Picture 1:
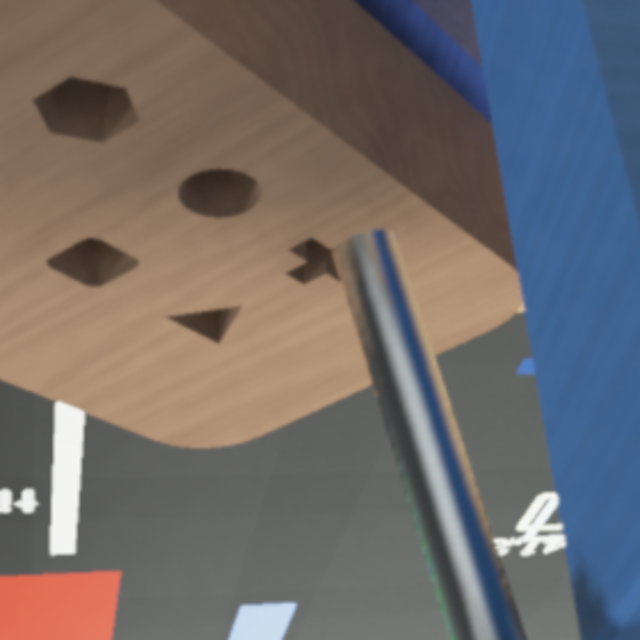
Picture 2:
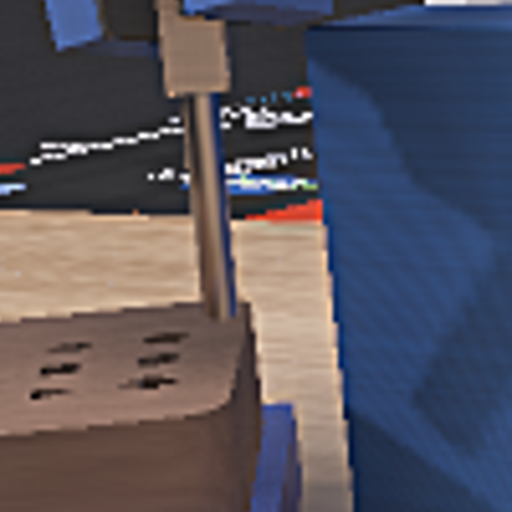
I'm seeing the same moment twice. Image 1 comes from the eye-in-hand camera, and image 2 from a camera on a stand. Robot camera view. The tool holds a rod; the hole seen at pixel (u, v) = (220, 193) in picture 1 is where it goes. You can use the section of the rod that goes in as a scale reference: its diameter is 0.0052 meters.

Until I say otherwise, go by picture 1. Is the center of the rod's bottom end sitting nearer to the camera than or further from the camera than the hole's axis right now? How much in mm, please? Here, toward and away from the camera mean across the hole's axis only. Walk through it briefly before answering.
Picture 1: tip at (363, 244), hole at (220, 193)
Picture 2: tip at (220, 310), hole at (159, 359)
Let g be the gap along the axis, d the offset away from picture 1's camera, and s the offset to the right in picture 1
s ≈ 11.5 mm
In picture 1 it looks 4.1 mm out along the axis: 0.8 g + 0.61 d - 0.04 s = 4.1
In picture 2 it looks 5.8 mm out along the axis: 0.98 g - 0.15 d - 0.15 s = 5.8
Solving: g = 7.3 mm, d = -2.2 mm
Answer: Nearer, 2.2 mm
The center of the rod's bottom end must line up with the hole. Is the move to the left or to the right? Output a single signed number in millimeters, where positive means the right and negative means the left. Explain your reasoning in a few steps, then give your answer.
Tip at (363, 244), hole at (220, 193)
Gap along the axis ≈ 7.4 mm
Pushed straight in, it lands at (358, 172)
Its miss has a component of 138.6 px to the right
Scale that way ≈ 12.03 px/mm
Offset = 138.6 / 12.03 = 11.5 mm
Answer: -11.5
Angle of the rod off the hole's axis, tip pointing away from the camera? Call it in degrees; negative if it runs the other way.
-12
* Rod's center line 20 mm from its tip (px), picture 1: (438, 481)
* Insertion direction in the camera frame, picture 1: [-0.17, -0.76, 0.63]
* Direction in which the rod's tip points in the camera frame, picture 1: [-0.35, -0.85, 0.40]
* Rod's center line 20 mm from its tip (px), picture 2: (208, 184)
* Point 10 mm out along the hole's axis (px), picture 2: (150, 292)
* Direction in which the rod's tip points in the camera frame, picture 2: [0.09, 0.84, 0.54]
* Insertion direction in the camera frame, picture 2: [0.12, 0.96, 0.25]
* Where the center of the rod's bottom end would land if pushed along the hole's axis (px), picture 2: (226, 361)
